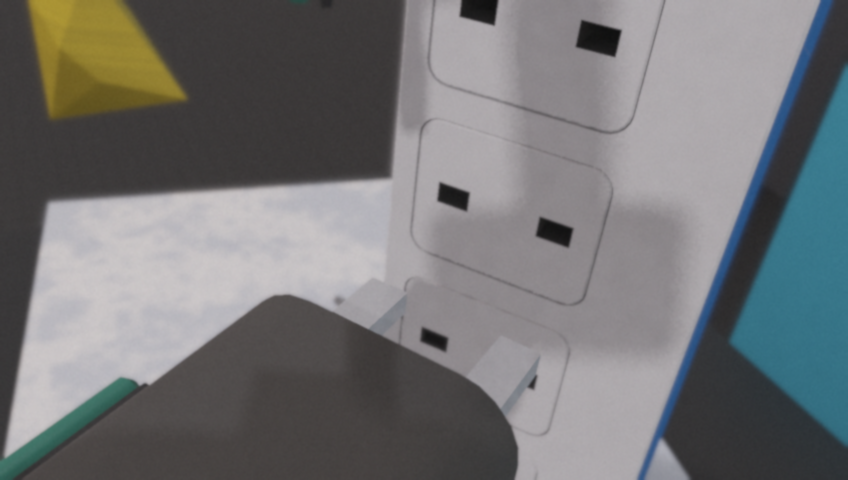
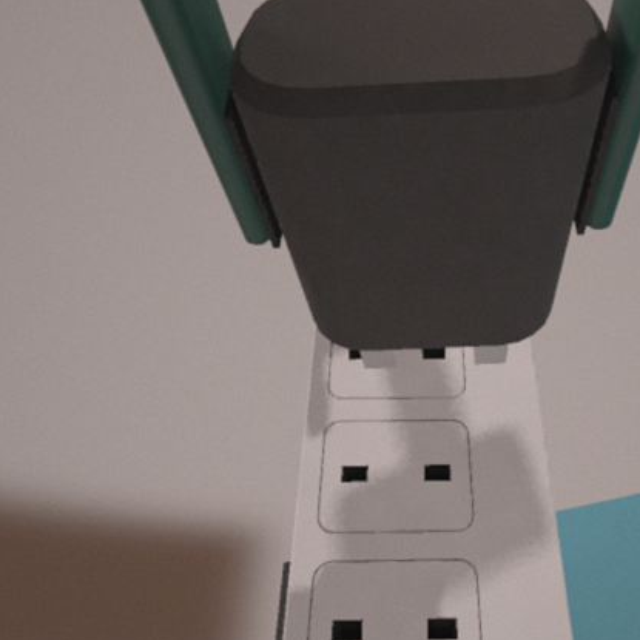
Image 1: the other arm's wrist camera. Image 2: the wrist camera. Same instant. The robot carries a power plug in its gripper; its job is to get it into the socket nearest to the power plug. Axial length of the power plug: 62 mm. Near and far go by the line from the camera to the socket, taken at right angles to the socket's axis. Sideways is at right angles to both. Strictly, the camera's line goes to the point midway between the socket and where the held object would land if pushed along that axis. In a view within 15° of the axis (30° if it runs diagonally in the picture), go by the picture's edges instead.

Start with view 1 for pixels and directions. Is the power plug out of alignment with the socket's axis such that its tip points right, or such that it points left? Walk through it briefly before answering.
Tip at (452, 322)
30 mm back along its center line: (329, 452)
If it were straight, that would be at (341, 459)
The difference has a component of 13.6 px left
At about 8.46 px/mm, that's 13.6 / 8.46 = 1.6 mm
Its rear end leans asin(1.6 / 30) = 3° that way, so its tip points right
=> Right
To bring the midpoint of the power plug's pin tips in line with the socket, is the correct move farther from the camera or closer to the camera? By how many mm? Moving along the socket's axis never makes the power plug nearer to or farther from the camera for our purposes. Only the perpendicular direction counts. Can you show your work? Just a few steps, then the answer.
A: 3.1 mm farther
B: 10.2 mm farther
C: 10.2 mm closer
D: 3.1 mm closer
View 1: tip at (452, 322), socket at (502, 214)
View 2: tip at (434, 359), socket at (396, 473)
Let g be the gap along the axis, d the offset away from view 1's camera, and s the offset to the right in view 1
s ≈ 5.5 mm
In view 1 it looks 16.7 mm out along the axis: 0.58 g + 0.81 d - 0.02 s = 16.7
In view 2 it looks 22.1 mm out along the axis: 0.38 g - 0.8 d - 0.46 s = 22.1
Solving: g = 43.3 mm, d = -10.2 mm
=> B
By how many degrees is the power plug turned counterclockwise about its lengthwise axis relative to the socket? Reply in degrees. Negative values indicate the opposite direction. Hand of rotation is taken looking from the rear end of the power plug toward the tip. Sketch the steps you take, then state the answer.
Across its tip, its midline runs from (373, 285) to (539, 362)
Matched to the socket, that would run from (373, 285) to (539, 362)
So it's rolled about 0°
=> 0
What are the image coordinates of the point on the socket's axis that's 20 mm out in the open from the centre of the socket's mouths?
(459, 262)
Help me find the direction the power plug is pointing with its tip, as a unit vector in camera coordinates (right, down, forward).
[0.52, -0.44, 0.74]
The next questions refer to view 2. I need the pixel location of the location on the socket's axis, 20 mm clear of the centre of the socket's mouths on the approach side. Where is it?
(393, 440)
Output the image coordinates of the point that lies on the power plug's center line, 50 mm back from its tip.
(422, 129)
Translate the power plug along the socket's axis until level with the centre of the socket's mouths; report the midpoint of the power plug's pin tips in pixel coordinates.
(430, 449)
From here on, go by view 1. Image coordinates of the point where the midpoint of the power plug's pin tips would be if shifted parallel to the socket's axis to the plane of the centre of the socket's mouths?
(552, 198)
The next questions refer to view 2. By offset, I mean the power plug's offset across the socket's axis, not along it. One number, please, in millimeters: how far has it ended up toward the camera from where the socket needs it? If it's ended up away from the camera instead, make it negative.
-6.9 mm
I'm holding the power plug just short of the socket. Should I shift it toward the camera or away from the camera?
I should shift it toward the camera.
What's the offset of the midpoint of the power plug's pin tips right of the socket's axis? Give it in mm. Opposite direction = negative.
9.3
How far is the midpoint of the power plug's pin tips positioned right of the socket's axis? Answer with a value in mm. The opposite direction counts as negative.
9.3
